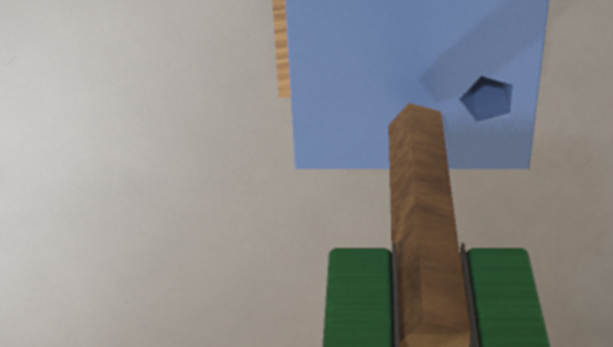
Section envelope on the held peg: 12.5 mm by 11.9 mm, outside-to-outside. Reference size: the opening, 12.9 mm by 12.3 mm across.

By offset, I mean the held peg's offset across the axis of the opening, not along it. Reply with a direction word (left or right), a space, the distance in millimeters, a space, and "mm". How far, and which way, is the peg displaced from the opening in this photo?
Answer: left 17 mm
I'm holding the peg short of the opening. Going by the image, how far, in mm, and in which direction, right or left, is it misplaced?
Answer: 17 mm, left
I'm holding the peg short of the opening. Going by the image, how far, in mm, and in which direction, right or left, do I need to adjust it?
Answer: 17 mm, right
